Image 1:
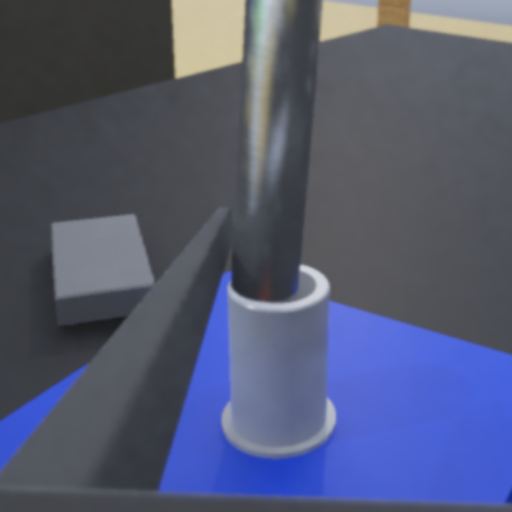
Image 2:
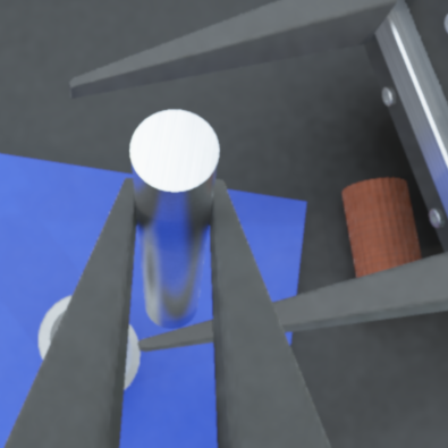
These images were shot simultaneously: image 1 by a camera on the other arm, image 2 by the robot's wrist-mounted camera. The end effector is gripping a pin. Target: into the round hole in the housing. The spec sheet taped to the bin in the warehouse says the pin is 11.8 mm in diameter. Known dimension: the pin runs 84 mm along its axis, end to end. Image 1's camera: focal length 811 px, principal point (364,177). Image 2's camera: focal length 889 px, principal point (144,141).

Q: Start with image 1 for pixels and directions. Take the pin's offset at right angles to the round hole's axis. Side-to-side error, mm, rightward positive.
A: -2.7 mm
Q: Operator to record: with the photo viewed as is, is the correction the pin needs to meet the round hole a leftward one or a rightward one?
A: Rightward
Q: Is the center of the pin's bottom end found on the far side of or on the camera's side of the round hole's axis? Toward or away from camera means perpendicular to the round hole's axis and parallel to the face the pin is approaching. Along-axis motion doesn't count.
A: Camera's side
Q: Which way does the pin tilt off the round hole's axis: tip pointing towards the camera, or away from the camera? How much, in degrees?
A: Away, 1.5°
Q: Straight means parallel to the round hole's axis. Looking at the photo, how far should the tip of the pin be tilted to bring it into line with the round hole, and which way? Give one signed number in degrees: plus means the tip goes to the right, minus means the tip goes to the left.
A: 3.8°
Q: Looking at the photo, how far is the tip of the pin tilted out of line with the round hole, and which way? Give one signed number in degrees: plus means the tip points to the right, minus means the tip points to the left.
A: -3.8°
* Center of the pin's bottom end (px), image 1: (264,284)
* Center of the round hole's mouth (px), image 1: (278,284)
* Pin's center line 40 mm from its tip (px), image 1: (280,61)
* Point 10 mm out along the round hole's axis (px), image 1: (278,240)
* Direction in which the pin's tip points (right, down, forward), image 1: [-0.11, 0.92, 0.37]
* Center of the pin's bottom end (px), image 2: (171,302)
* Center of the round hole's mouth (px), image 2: (83,337)
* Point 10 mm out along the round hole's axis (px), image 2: (79,331)
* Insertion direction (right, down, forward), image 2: [0.02, 0.34, 0.94]
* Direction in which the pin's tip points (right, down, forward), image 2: [0.02, 0.41, 0.91]
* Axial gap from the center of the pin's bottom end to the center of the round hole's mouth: 11.4 mm
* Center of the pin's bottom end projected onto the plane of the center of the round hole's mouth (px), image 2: (171,310)
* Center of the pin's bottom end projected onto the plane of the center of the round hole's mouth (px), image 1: (265,341)
